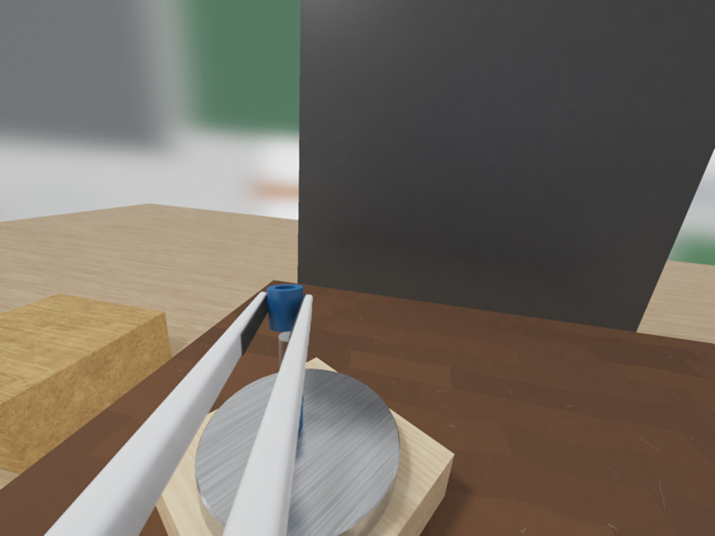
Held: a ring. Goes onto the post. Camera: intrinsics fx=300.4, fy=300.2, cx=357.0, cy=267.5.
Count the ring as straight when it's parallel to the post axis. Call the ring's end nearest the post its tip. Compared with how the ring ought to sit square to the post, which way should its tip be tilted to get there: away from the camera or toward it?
Away from the camera

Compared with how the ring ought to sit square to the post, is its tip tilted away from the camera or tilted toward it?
Toward it

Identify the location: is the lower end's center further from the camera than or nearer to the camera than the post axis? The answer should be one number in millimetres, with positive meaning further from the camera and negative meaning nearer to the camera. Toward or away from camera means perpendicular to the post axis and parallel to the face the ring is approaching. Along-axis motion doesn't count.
-4

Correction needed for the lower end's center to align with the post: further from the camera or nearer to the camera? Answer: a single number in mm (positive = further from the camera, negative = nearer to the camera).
4

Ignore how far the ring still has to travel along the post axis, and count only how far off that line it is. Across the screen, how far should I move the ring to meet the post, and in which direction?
1 mm to the right

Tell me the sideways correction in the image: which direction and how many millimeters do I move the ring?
Right, 1 mm

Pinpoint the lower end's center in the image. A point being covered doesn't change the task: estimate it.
(286, 326)

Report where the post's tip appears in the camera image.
(288, 336)

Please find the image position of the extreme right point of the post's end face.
(297, 335)

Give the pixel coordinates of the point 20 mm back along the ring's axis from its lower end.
(285, 289)

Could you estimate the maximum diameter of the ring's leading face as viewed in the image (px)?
35 px

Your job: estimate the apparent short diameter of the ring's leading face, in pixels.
11 px

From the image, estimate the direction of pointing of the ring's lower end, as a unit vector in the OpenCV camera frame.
[0.01, 0.99, 0.13]

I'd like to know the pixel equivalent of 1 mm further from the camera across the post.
1.0

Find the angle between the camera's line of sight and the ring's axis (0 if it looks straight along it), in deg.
72.2°

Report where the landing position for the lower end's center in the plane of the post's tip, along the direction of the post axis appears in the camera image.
(286, 340)

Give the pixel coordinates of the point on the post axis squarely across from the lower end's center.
(288, 322)

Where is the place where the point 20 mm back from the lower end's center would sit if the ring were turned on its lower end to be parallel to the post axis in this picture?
(286, 292)

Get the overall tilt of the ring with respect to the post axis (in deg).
12.4°
